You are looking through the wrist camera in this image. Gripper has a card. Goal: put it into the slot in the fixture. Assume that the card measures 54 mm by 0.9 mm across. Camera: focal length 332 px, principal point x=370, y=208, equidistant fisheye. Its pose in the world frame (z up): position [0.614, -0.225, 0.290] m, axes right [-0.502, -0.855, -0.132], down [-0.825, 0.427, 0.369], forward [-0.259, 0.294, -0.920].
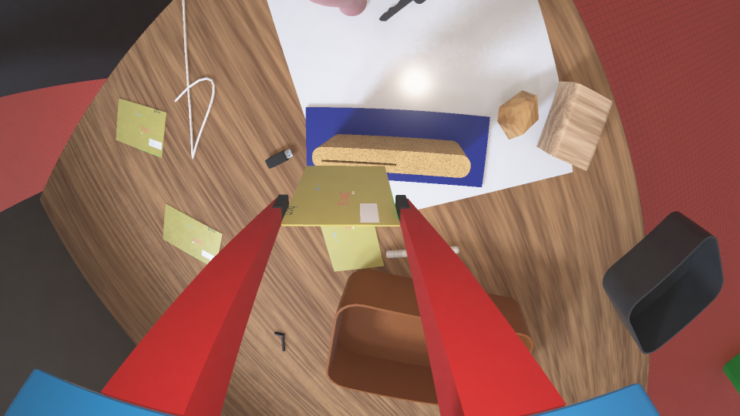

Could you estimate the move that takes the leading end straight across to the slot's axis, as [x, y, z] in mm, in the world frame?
[-3.7, -5.5, 0.0]
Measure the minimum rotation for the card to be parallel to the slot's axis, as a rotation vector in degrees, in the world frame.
[-7, 8, 0]
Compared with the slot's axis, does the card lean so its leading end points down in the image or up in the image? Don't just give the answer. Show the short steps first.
Leading end at x=345, y=166
50 mm back along its center line: x=342, y=194
If it were straight, that would be at x=327, y=189
The difference has a component of 4.9 px down in the image
At about 1.73 px/mm, that's 4.9 / 1.73 = 2.8 mm
Its rear end leans asin(2.8 / 50) = 3° that way, so its leading end points up in the image
So: up
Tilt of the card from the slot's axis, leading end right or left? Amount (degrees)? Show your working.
Leading end at x=345, y=166
50 mm back along its center line: x=342, y=194
If it were straight, that would be at x=327, y=189
The difference has a component of 15.2 px right
At about 1.78 px/mm, that's 15.2 / 1.78 = 8.5 mm
Its rear end leans asin(8.5 / 50) = 10° that way, so its leading end points left
So: left, 10°
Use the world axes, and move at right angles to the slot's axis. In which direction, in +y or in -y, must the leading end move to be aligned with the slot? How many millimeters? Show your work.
Move right ≈ 6.6 mm, along [-0.51, -0.86, 0.00]
Move down in the image ≈ 0.4 mm, along [-0.86, 0.51, 0.00]
y: 6.6 × -0.86 + 0.4 × 0.51 = -5.5 mm
So: -y, 5.5 mm
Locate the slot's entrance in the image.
x=358, y=162
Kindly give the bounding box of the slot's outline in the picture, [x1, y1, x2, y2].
[323, 159, 394, 165]
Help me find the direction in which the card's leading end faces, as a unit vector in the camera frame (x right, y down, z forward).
[-0.04, -0.42, 0.90]
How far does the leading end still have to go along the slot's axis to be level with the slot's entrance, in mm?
13.2 mm
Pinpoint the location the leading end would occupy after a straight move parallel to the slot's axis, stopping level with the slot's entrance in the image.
x=349, y=161
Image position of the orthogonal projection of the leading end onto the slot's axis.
x=355, y=167
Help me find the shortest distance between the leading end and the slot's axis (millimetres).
6.6 mm
